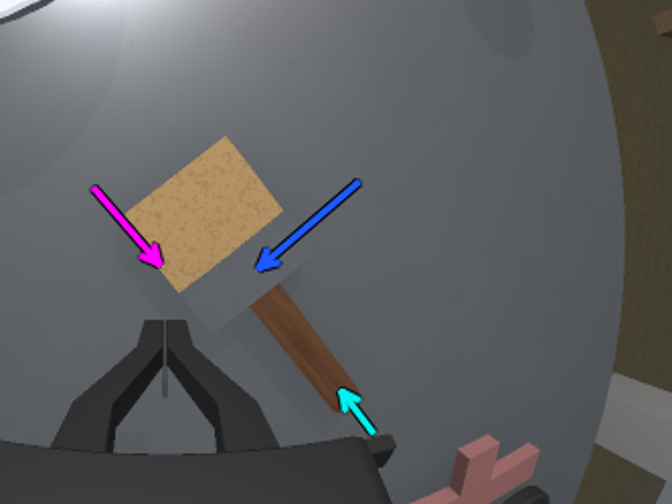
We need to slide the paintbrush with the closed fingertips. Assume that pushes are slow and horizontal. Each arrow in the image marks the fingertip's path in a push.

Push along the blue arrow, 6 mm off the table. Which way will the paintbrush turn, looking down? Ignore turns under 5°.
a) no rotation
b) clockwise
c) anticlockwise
a
